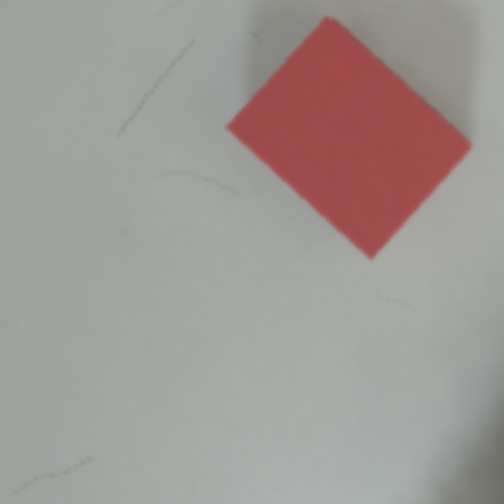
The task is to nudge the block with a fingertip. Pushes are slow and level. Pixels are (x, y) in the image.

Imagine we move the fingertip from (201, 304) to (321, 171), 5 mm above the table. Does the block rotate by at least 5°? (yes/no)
no
